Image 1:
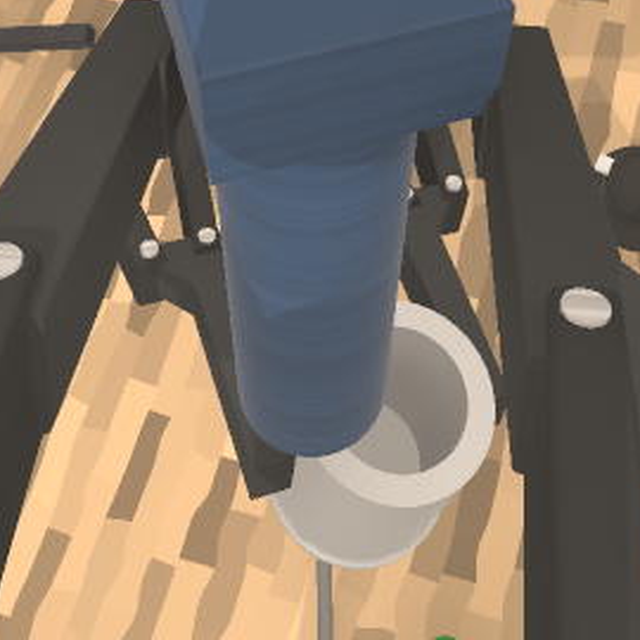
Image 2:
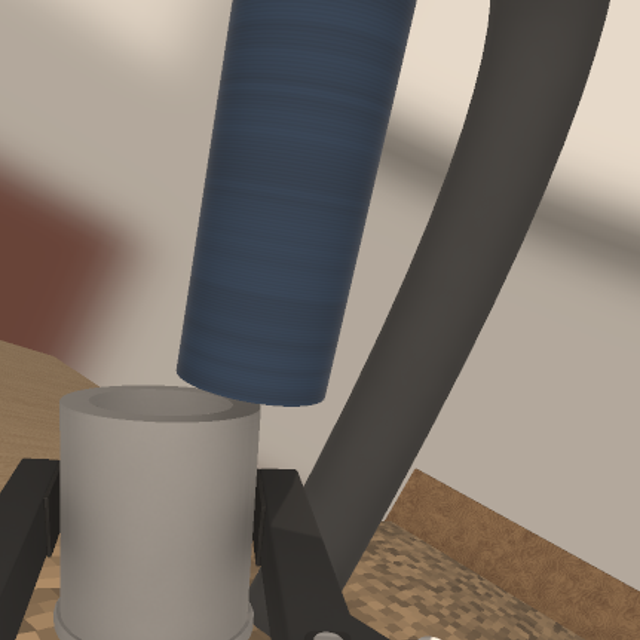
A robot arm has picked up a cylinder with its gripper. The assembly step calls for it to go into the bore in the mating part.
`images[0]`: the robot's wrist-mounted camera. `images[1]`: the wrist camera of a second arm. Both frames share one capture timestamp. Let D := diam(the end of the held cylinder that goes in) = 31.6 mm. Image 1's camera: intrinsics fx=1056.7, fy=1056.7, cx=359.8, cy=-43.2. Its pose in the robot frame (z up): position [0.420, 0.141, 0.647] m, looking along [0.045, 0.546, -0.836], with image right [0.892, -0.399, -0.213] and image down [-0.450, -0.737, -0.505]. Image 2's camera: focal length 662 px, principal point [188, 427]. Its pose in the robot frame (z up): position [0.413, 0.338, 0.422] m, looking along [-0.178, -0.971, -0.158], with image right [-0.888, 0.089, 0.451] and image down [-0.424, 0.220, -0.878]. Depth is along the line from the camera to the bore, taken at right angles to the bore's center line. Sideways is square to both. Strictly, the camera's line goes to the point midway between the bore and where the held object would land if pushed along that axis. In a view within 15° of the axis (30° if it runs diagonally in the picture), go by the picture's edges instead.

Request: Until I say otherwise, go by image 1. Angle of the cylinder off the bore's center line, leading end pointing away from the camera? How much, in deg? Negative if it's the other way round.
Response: 0
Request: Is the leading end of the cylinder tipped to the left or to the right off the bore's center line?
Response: Right
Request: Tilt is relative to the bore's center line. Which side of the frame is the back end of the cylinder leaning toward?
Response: Left
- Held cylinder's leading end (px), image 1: [312, 380]
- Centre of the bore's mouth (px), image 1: [398, 397]
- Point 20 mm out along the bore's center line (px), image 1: [417, 364]
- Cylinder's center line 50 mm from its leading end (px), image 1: [313, 262]
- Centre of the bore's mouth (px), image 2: [161, 401]
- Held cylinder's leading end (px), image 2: [250, 381]
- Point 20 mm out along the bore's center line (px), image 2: [164, 309]
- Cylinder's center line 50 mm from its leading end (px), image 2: [299, 124]
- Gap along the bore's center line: 0.62 cm
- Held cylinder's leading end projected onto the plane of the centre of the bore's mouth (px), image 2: [248, 410]
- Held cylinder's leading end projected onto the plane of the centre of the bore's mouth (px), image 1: [308, 390]
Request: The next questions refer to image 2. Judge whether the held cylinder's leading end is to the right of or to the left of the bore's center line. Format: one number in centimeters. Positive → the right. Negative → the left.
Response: 1.91
